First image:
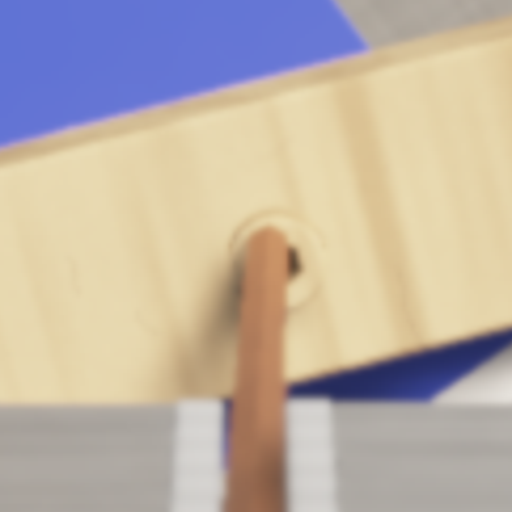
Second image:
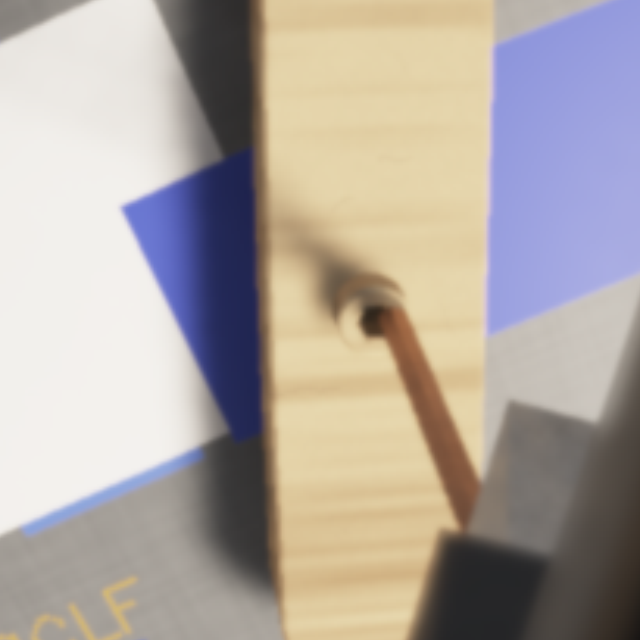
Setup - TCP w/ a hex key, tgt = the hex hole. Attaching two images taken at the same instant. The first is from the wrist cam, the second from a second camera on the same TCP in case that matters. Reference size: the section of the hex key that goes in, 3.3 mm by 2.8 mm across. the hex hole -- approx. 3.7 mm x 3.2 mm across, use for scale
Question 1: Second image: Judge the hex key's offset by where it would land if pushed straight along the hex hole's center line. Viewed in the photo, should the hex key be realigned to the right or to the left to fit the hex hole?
Left

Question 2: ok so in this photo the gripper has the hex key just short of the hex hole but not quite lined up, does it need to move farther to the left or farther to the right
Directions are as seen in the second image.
farther to the left

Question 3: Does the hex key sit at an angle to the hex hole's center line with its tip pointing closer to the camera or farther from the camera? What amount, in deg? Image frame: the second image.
0.9° farther

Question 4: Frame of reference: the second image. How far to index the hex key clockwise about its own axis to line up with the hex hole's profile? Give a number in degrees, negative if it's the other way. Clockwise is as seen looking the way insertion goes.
-14.7

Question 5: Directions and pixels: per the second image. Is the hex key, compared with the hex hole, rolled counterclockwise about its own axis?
No
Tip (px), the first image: (268, 244)
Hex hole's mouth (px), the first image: (277, 266)
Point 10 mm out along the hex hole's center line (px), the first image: (279, 295)
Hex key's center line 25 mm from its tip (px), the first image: (264, 322)
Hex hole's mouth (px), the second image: (374, 323)
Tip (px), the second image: (394, 320)
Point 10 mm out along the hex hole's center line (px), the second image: (390, 364)
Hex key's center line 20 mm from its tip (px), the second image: (428, 405)
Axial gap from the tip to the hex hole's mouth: 0 mm
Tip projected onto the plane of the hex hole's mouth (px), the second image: (393, 319)
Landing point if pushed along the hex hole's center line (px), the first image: (268, 243)

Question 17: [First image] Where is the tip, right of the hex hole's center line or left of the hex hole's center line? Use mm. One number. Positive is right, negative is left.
-1

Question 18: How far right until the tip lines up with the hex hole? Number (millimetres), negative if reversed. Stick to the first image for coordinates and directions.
1

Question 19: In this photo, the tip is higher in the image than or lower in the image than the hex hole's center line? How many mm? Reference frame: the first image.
2 mm higher

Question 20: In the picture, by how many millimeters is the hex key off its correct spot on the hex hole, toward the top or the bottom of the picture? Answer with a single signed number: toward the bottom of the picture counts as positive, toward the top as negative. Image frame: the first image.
-2 mm
